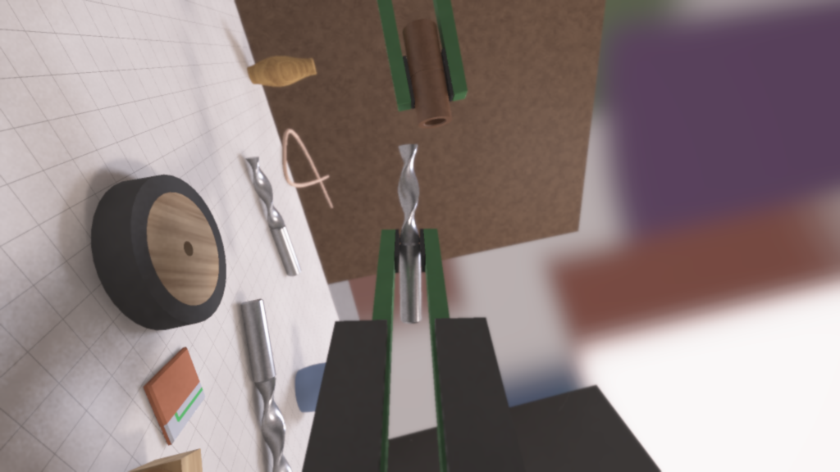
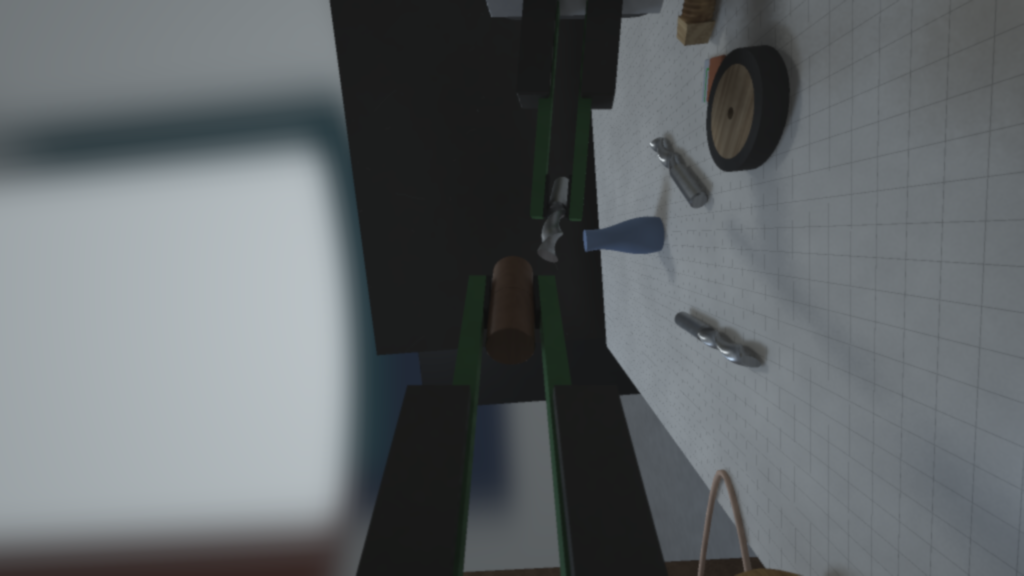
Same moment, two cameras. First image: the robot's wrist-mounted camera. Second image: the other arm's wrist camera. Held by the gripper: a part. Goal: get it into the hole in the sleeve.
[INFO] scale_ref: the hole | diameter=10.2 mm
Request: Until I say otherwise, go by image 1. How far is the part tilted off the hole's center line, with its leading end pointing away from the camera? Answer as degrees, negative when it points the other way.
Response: 1
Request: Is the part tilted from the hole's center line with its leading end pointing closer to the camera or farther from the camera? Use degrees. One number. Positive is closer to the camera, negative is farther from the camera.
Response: -1
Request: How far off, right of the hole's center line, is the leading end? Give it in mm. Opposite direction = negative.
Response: -15
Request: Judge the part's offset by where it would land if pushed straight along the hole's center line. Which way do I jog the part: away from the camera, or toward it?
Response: away
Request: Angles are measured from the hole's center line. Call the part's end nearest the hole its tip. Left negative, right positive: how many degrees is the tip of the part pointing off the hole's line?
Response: 9°
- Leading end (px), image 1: (407, 145)
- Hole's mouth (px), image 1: (435, 122)
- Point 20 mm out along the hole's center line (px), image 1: (441, 163)
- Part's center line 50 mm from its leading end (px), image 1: (409, 251)
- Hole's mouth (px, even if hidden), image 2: (513, 273)
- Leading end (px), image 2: (547, 255)
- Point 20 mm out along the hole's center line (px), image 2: (513, 249)
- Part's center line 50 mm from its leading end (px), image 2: (557, 207)
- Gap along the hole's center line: 9 mm
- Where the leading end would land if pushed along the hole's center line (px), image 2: (548, 267)
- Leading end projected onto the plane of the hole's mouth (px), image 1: (404, 125)
